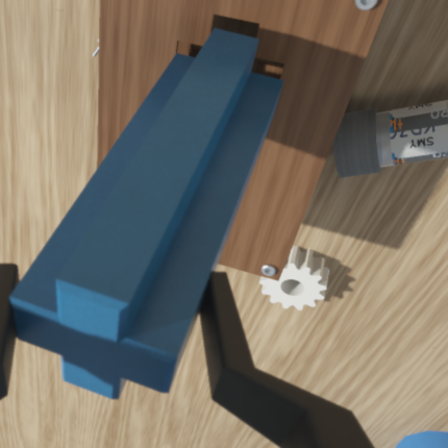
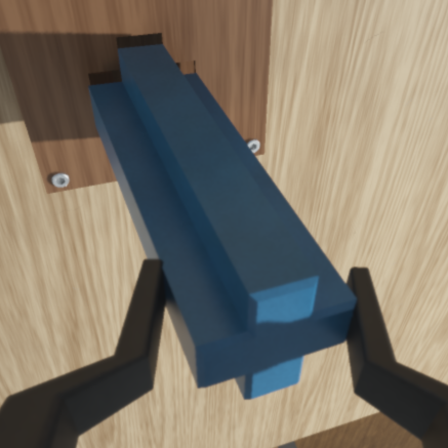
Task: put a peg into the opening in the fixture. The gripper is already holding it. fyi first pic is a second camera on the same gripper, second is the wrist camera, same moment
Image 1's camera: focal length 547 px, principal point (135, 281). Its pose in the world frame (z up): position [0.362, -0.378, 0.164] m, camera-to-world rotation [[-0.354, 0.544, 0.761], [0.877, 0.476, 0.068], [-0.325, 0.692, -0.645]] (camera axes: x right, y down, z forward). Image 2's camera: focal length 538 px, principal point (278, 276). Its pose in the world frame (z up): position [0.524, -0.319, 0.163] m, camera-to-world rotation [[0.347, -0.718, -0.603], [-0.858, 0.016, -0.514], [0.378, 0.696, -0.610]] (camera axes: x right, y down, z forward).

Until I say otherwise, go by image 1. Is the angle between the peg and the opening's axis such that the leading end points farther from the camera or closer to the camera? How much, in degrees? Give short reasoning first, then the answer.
Leading end at (226, 84)
50 mm back along its center line: (176, 180)
If it were straight, that would be at (182, 177)
The difference has a component of 5.2 px farther from the camera
At about 3.21 px/mm, that's 5.2 / 3.21 = 1.6 mm
Its rear end leans asin(1.6 / 50) = 2° that way, so its leading end points closer to the camera
=> closer, 2 degrees
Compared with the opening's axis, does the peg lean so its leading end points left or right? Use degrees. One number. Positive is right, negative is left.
1
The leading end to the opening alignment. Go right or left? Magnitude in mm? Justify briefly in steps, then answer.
Leading end at (226, 84), opening at (225, 73)
Gap along the axis ≈ 6.8 mm
Pushed straight in, it lands at (230, 75)
Its miss has a component of 5.2 px right
Scale that way ≈ 3.18 px/mm
Offset = 5.2 / 3.18 = 1.6 mm
=> left, 1.6 mm
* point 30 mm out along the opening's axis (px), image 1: (202, 121)
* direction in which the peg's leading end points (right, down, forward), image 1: [0.35, -0.70, 0.62]
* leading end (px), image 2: (145, 97)
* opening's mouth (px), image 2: (145, 87)
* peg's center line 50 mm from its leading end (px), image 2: (194, 188)
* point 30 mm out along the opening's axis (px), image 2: (169, 137)
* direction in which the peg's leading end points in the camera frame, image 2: [-0.40, -0.67, 0.62]
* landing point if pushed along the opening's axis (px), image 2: (140, 87)
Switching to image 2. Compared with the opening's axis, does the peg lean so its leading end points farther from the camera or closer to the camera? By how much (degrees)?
farther, 1 degree
